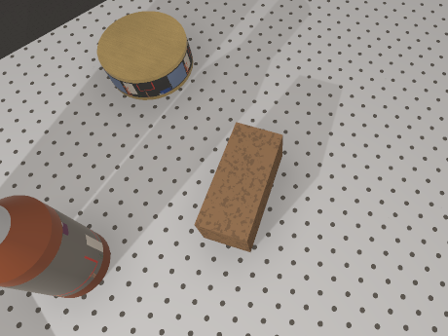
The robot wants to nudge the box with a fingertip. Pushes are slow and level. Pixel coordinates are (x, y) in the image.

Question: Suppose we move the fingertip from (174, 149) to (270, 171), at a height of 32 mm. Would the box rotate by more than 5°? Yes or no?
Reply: Yes
